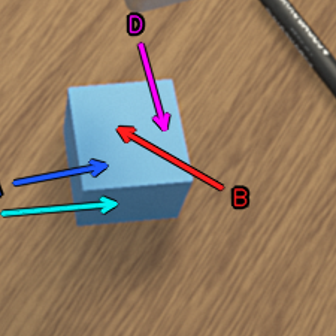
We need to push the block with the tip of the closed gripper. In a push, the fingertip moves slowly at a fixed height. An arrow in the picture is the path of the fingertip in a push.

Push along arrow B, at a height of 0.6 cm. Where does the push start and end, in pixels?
From (221, 187) to (119, 129)

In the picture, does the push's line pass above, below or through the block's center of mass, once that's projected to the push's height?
Above it

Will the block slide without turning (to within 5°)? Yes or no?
No
